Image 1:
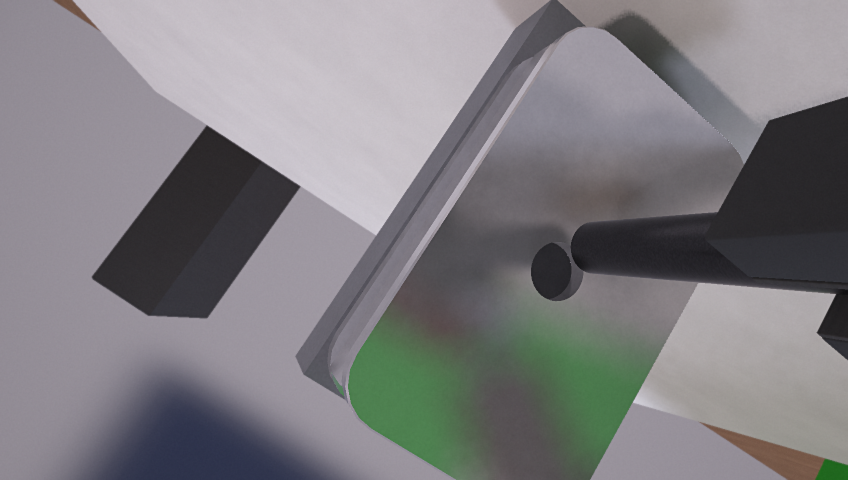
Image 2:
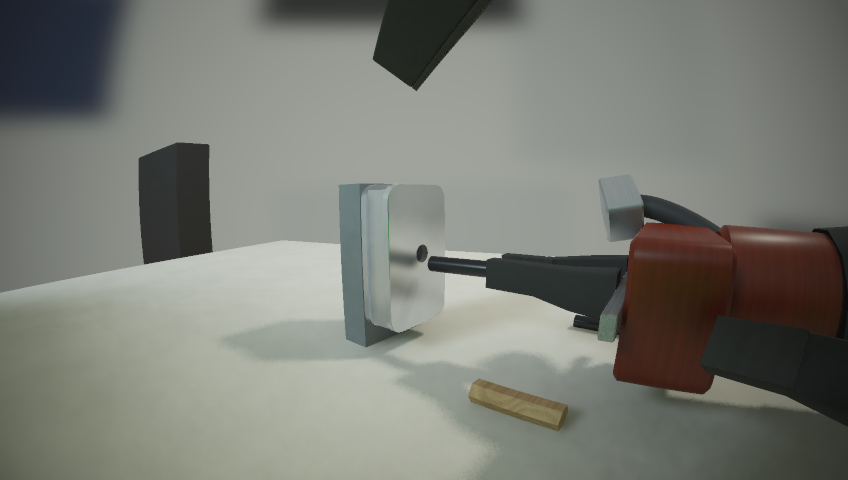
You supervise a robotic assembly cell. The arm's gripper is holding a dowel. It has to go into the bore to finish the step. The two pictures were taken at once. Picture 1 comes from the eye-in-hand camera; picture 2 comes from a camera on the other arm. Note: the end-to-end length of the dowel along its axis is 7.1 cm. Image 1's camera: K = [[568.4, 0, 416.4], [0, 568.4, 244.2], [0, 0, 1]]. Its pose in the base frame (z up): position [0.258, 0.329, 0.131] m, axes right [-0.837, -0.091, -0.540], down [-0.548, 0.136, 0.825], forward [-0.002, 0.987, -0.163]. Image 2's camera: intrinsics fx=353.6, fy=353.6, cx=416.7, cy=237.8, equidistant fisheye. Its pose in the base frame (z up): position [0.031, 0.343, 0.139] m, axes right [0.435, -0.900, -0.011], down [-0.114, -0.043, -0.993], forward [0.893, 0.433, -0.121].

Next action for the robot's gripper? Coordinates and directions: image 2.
Shift the dowel 5.4 mm toward the top of the picture and 1.5 mm nearer to the camera. Then guide it straight in.
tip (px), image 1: (594, 247)
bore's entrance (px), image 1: (557, 271)
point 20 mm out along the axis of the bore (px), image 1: (622, 277)
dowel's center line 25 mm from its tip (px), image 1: (691, 248)
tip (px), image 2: (432, 263)
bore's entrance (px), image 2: (422, 253)
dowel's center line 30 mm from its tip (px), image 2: (474, 267)
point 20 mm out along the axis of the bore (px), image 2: (447, 256)
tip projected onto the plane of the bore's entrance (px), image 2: (422, 262)
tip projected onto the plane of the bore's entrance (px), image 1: (570, 247)

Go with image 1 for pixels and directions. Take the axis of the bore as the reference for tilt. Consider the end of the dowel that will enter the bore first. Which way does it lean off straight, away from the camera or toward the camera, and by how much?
Away from the camera, 2.1°

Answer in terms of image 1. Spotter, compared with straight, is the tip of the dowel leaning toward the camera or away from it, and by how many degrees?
Away from the camera, 2.1°
